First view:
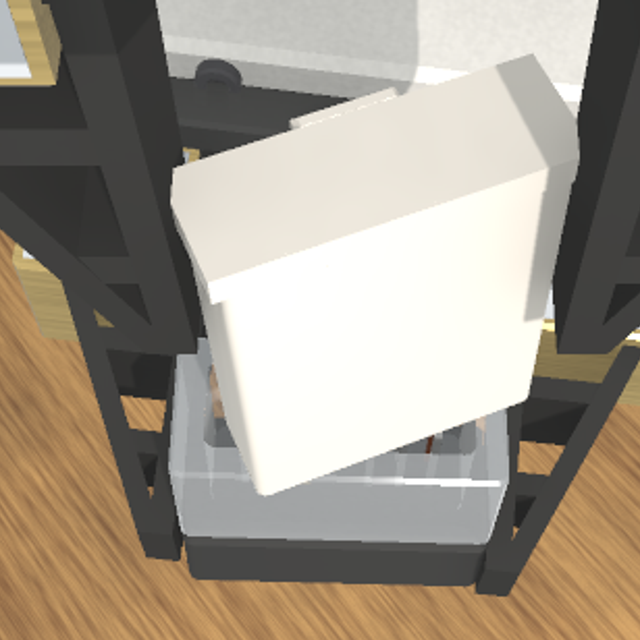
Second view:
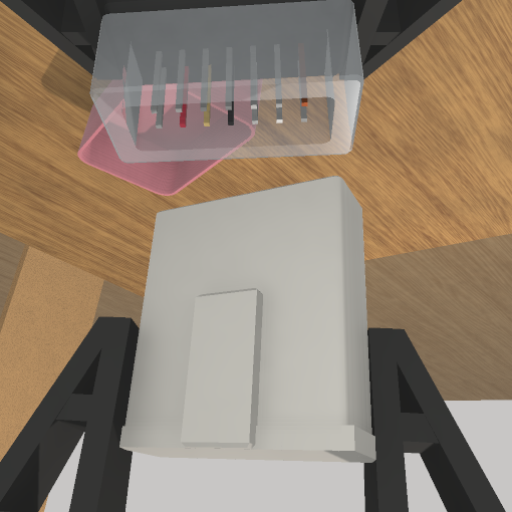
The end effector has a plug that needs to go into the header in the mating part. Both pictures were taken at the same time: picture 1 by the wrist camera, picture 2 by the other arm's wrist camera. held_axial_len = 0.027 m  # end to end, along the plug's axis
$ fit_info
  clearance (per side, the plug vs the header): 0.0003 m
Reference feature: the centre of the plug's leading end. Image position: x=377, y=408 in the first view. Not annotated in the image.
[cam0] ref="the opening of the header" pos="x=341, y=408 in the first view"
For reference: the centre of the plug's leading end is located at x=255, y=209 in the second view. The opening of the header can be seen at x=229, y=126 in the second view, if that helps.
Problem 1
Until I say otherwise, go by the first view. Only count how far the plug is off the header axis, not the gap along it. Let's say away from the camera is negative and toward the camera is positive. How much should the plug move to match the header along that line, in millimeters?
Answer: -5 mm

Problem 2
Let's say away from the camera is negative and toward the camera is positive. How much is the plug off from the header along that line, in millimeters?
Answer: +5 mm

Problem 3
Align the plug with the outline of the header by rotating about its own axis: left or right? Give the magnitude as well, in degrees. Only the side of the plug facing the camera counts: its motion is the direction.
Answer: 23° left

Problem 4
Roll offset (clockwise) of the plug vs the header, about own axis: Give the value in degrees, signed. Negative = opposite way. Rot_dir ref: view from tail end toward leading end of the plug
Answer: -23

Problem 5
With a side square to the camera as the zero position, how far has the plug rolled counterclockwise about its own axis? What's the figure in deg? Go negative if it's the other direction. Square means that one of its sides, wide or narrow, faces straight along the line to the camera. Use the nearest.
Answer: 23

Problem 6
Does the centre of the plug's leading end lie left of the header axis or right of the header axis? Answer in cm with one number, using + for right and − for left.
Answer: 0.3

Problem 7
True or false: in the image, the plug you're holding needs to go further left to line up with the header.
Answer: True

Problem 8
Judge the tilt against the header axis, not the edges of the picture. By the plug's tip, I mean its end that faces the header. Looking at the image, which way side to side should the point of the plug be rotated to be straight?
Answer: Left

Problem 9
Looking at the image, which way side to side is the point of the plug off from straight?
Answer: Right

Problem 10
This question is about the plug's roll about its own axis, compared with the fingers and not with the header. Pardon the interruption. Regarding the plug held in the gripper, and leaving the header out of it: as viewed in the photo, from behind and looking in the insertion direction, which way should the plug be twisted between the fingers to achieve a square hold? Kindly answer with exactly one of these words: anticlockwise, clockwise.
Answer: clockwise

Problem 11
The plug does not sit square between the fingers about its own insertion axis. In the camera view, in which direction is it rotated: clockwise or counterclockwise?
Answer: Counterclockwise

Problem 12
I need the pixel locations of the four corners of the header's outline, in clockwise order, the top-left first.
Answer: x=208, y=362, x=473, y=371, x=477, y=455, x=202, y=446

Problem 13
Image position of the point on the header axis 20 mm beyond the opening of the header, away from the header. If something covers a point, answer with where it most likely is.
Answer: x=350, y=262

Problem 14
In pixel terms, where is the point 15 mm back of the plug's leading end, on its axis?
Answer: x=377, y=291

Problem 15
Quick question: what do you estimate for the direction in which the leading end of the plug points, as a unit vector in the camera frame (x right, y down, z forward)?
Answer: [0.00, 0.39, 0.92]

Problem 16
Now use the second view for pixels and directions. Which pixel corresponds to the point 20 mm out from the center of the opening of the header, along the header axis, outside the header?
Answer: x=227, y=282

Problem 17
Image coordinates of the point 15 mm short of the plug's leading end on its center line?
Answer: x=249, y=331

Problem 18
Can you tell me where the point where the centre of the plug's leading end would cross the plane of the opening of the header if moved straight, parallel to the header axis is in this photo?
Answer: x=255, y=151

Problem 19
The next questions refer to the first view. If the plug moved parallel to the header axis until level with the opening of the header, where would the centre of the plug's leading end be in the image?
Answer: x=371, y=461
